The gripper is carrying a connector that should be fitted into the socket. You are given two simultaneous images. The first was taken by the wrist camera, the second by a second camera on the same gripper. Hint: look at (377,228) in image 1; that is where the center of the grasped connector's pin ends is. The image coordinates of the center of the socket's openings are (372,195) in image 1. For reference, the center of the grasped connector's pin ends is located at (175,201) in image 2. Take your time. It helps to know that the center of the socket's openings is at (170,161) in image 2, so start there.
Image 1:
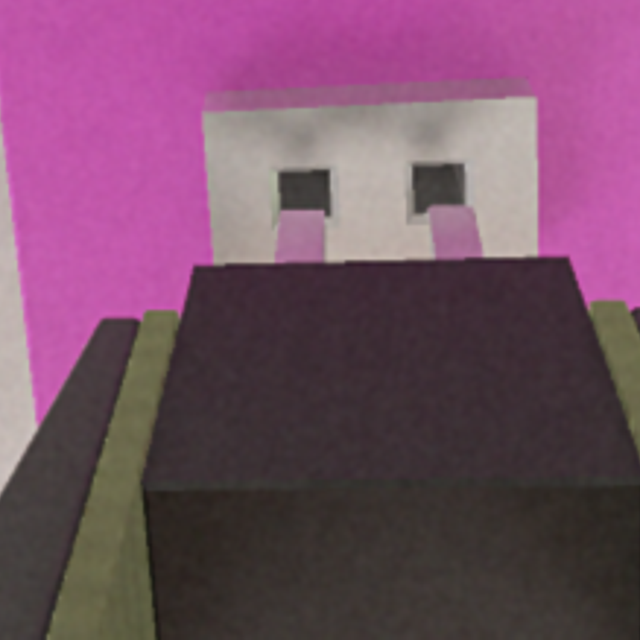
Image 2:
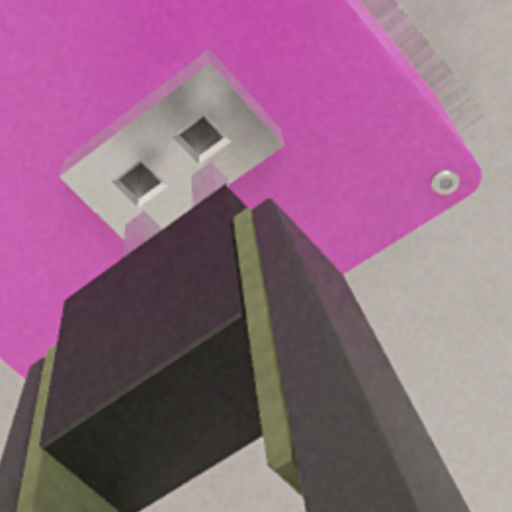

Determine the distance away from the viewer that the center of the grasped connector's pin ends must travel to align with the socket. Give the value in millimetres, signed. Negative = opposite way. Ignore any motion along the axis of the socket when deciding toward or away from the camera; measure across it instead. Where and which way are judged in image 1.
1.5
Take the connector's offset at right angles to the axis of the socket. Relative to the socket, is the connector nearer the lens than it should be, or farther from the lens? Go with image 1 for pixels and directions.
Nearer
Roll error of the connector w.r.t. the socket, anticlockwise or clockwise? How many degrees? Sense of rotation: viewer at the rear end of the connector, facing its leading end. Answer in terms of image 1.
0°
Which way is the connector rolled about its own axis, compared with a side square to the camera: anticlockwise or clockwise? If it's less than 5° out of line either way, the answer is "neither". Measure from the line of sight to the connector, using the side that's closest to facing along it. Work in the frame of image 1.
neither
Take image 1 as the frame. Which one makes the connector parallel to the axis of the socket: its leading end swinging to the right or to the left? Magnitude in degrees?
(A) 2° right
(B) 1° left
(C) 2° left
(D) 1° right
C
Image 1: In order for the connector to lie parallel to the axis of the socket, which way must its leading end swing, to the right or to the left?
left
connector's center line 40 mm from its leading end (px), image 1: (394,587)
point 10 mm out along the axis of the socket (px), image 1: (379,248)
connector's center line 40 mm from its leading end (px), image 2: (181,419)
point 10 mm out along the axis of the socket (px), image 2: (168,197)
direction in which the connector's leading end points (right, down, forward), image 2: [0.01, -0.40, 0.92]
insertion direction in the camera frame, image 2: [0.04, -0.42, 0.91]
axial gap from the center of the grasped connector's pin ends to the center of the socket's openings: 9.4 mm
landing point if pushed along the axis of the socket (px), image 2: (176,167)
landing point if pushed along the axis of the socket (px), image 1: (370,180)
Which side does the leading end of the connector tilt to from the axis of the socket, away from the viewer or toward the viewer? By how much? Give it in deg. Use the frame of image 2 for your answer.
away, 1°
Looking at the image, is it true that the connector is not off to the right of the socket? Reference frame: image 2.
No
